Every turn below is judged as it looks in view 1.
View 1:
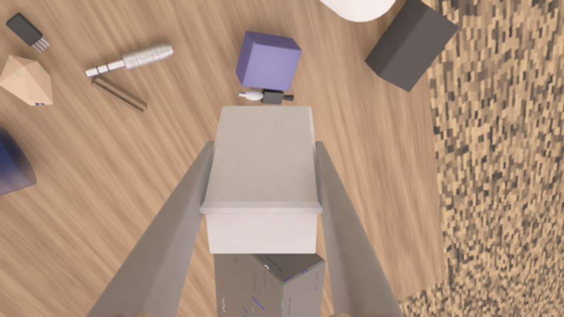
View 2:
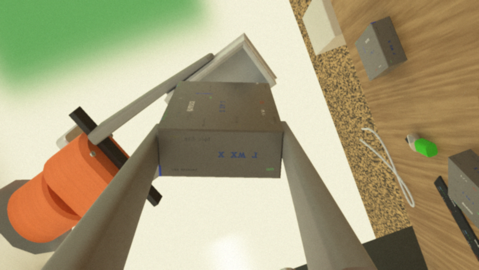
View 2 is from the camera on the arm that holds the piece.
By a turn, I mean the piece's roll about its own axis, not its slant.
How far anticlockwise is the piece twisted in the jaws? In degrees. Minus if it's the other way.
2
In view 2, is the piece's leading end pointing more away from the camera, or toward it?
away
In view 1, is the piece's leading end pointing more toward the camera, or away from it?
toward
